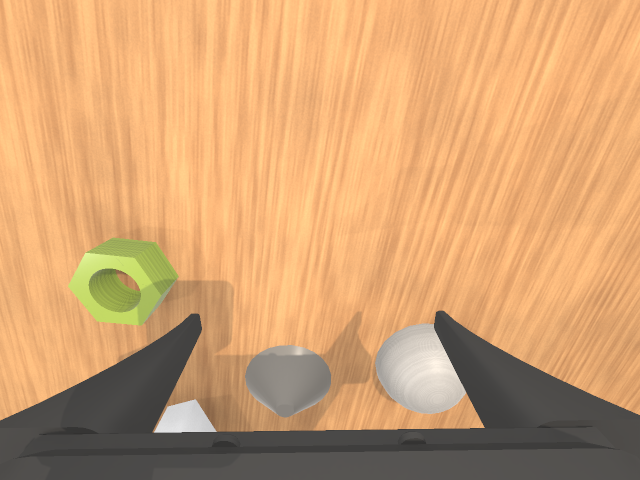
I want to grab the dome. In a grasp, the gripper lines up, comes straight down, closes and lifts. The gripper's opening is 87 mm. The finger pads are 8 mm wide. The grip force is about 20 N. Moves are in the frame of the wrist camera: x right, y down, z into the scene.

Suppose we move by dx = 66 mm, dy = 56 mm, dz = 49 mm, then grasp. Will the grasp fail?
Yes.

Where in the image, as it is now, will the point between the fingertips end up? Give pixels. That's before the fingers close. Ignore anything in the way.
(442, 401)
